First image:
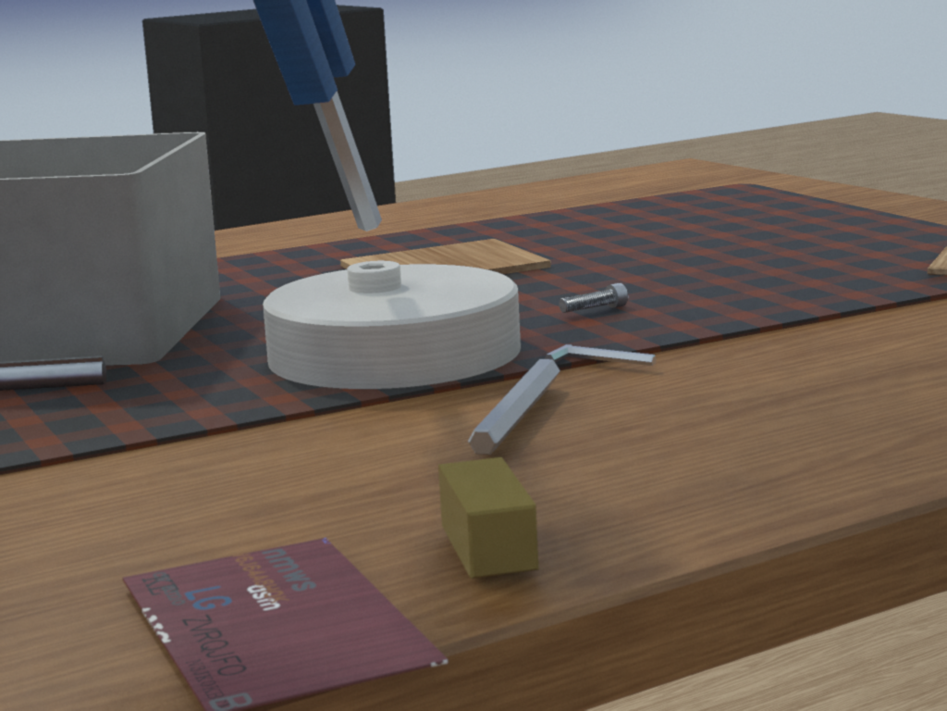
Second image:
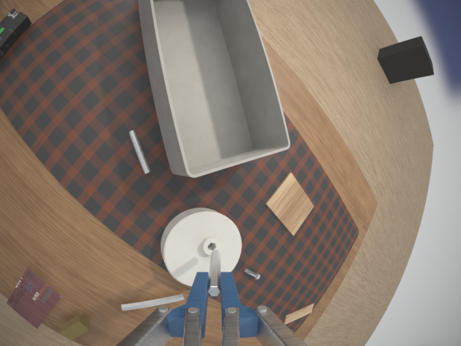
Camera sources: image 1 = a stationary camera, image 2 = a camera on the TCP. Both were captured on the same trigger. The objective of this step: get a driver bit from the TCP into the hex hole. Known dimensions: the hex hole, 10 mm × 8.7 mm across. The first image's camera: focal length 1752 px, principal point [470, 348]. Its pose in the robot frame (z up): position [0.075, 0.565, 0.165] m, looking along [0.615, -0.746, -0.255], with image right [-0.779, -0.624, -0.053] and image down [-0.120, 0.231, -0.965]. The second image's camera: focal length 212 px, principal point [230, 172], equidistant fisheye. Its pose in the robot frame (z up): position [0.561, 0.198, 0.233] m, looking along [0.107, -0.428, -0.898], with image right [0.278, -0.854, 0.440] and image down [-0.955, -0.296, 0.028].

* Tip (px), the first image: [370, 225]
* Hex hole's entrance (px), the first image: [373, 266]
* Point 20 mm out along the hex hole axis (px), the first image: [369, 212]
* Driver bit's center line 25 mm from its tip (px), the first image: [349, 167]
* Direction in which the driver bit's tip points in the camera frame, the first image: [0.26, 0.79, 0.56]
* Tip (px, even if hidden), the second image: [215, 253]
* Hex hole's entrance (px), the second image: [212, 247]
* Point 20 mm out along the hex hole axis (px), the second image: [219, 253]
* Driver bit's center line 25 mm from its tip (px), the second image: [215, 262]
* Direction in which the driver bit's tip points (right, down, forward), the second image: [-0.05, 0.05, 1.00]
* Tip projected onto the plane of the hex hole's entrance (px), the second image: [210, 248]
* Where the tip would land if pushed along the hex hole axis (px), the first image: [373, 267]
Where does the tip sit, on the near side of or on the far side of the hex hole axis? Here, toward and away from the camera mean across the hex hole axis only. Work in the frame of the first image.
Near side
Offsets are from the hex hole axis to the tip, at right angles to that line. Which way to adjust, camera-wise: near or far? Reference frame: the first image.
Far.
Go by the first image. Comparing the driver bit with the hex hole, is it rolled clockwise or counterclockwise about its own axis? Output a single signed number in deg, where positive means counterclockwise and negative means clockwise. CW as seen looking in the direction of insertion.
+17
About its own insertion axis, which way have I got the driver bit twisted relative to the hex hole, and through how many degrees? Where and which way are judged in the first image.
Counterclockwise, through 17 degrees.
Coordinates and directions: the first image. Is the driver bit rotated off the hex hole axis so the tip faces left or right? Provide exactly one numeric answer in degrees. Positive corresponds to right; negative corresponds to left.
+14
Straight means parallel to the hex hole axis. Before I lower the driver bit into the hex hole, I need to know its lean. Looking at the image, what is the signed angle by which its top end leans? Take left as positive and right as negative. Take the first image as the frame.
14°
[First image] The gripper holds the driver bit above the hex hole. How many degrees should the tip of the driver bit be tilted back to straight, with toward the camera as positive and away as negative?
+19°
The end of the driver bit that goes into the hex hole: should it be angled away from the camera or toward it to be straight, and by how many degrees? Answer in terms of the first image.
Toward the camera, 19°
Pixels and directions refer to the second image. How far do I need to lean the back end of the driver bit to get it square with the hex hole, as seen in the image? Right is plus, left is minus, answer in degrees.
23°
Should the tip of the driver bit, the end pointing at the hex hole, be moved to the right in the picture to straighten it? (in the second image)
No
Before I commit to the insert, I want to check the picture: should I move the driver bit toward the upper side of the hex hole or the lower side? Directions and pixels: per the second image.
Move it toward the upper side in the picture.
